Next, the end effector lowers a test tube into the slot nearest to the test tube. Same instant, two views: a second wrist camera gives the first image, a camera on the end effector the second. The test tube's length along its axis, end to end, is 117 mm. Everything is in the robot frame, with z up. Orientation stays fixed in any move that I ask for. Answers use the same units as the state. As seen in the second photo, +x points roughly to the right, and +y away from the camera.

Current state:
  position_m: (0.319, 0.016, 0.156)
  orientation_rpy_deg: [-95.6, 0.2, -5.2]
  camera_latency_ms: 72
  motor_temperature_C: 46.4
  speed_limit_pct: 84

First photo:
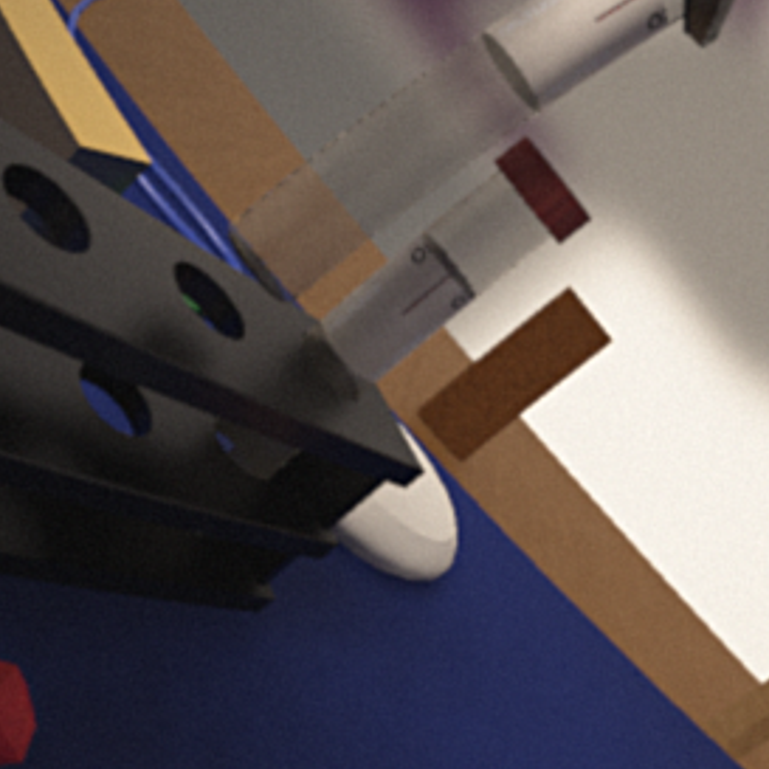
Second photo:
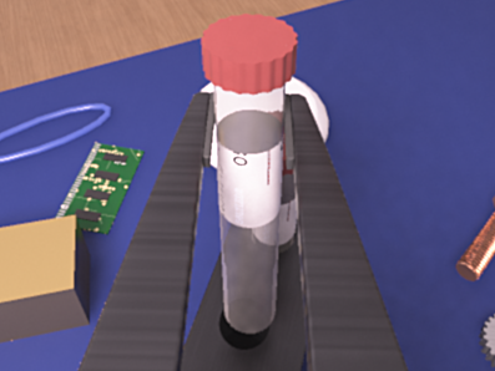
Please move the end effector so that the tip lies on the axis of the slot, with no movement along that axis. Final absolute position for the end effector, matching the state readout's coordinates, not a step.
(0.317, 0.016, 0.156)
